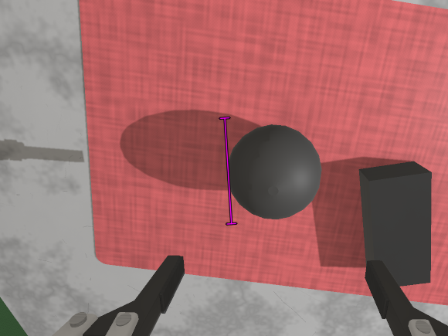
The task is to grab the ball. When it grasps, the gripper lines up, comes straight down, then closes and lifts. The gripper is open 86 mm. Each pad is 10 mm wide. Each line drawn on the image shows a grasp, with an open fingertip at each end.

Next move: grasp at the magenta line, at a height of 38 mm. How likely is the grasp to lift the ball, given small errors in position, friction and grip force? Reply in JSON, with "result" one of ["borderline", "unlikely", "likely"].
{"result": "unlikely"}
